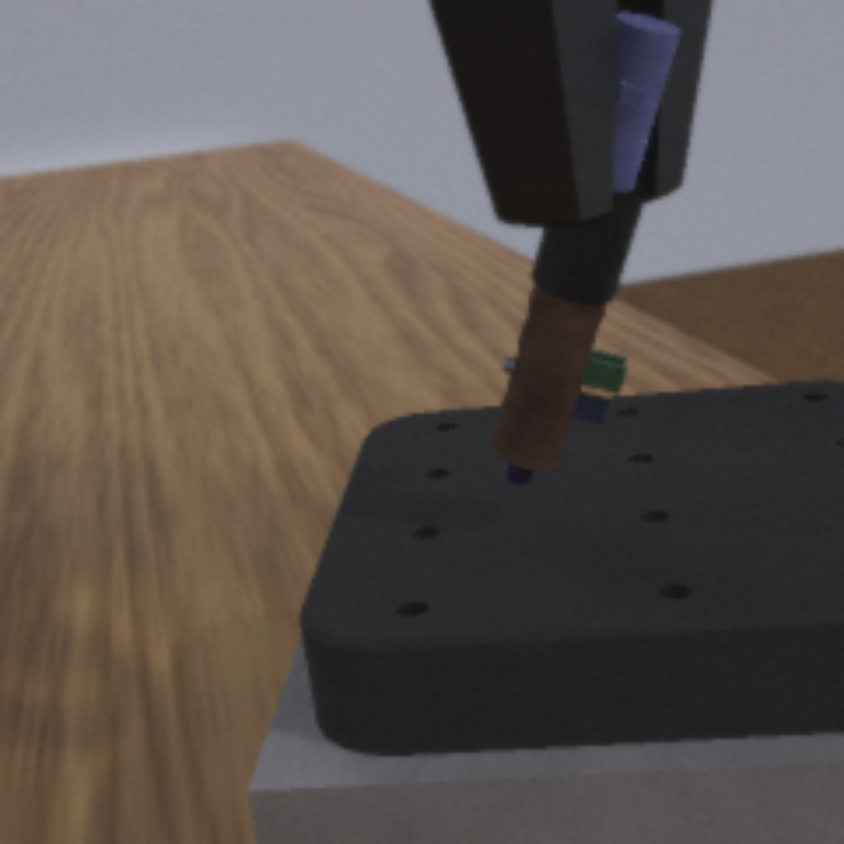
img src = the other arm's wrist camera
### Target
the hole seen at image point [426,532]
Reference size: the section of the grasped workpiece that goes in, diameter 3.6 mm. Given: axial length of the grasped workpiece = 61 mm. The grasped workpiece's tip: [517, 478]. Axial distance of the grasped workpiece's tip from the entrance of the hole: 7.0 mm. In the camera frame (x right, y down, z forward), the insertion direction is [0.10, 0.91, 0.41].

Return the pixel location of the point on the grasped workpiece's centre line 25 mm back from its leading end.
[563, 319]
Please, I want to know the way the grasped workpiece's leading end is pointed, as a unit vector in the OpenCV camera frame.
[-0.20, 0.78, 0.59]
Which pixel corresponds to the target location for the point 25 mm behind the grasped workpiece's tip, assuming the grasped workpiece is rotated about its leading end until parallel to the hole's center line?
[502, 302]
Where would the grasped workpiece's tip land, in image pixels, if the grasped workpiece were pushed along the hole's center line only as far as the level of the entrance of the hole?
[521, 524]
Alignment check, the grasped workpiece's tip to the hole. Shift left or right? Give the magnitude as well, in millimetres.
13.7 mm left
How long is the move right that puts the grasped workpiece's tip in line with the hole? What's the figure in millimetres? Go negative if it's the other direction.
-13.7
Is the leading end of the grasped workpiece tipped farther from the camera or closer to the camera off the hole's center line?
farther
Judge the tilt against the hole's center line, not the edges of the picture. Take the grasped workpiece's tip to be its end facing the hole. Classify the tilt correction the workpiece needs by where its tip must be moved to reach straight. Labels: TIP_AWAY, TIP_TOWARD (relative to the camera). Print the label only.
TIP_TOWARD
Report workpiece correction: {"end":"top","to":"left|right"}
{"end":"top","to":"left"}
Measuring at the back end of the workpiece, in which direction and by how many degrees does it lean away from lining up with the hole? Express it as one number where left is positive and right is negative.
-17°
